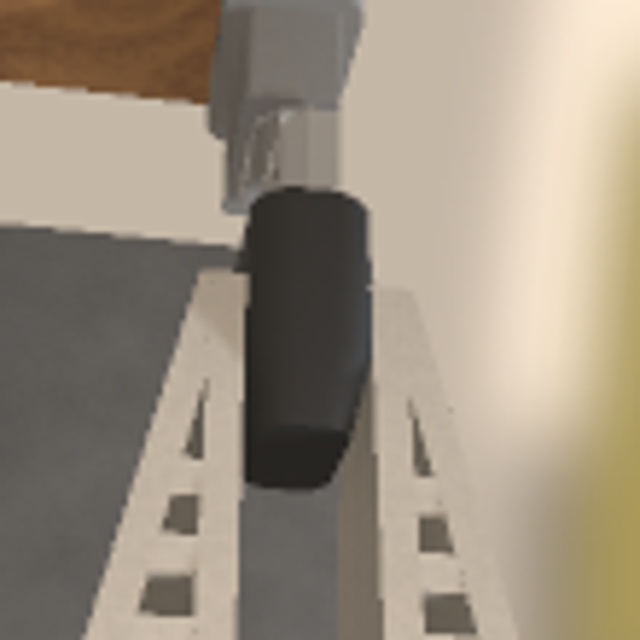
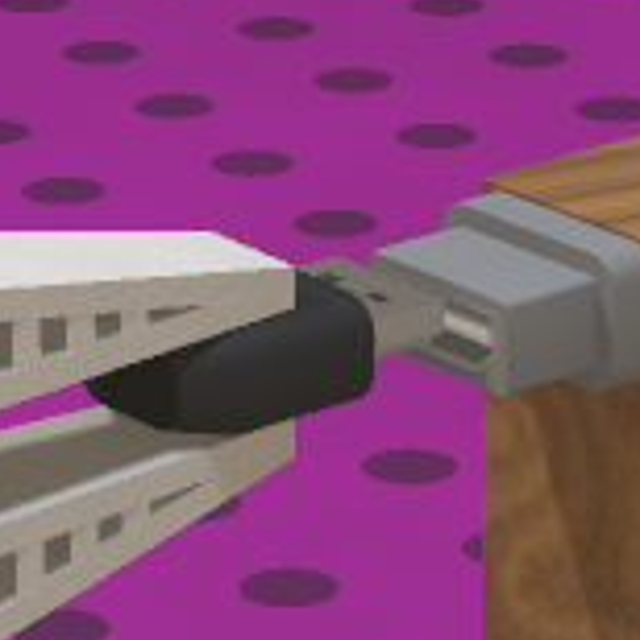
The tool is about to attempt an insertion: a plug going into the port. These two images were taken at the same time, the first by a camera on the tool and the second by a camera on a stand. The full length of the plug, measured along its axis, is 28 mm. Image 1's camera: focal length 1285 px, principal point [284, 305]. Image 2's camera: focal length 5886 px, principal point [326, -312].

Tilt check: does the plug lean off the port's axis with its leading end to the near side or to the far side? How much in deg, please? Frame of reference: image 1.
near side, 0.9 degrees
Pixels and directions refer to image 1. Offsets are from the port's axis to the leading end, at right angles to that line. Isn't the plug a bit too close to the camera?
Yes
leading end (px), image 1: [299, 156]
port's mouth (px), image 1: [278, 162]
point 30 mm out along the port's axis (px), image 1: [269, 473]
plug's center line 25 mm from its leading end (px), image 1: [295, 420]
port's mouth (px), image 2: [436, 323]
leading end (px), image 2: [392, 301]
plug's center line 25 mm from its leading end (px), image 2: [160, 368]
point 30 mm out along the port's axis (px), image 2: [154, 405]
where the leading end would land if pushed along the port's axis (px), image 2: [409, 297]
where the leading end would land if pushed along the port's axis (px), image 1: [299, 139]
